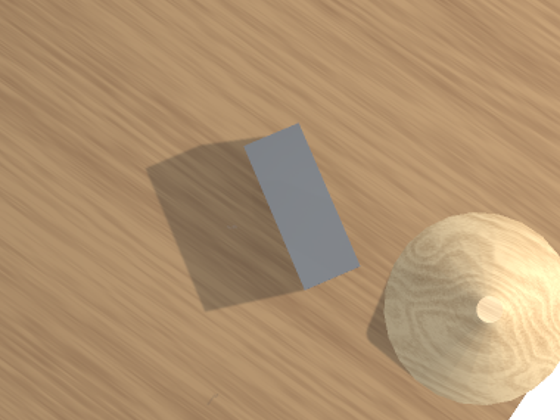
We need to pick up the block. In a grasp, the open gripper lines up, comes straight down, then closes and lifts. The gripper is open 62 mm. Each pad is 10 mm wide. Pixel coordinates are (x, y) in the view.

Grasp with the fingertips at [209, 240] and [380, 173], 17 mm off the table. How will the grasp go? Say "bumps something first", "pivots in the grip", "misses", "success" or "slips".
success
